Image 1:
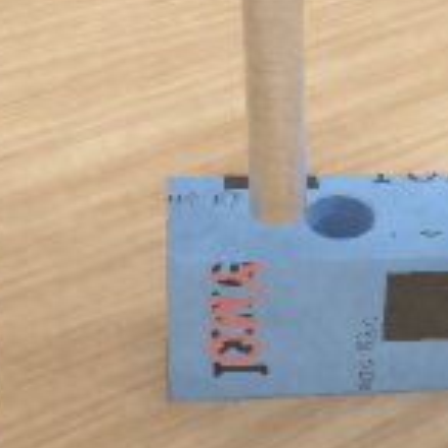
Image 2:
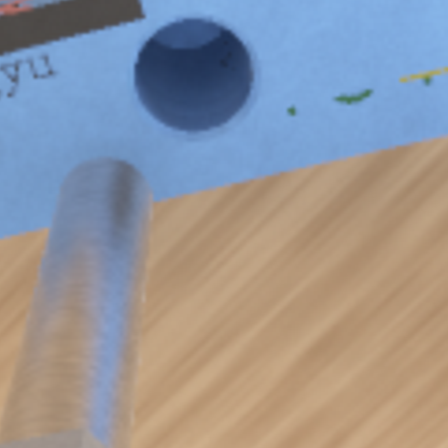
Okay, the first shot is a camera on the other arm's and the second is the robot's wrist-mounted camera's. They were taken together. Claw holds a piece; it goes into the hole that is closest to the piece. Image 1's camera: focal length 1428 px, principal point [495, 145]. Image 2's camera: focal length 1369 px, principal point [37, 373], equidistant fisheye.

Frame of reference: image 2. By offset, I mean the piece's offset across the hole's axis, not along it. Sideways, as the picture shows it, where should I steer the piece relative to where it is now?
Further right
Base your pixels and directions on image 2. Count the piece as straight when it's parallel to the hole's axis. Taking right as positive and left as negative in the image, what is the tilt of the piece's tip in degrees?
2.4°
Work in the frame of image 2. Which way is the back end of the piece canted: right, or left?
It's canted left.
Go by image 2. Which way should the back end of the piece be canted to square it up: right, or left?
It should be canted right.
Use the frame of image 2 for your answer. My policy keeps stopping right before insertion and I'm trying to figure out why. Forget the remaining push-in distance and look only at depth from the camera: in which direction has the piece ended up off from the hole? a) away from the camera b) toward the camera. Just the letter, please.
a
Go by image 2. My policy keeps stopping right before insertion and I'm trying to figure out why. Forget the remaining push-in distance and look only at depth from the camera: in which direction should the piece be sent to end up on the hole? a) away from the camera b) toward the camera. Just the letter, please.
b
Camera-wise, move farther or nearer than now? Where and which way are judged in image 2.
Nearer
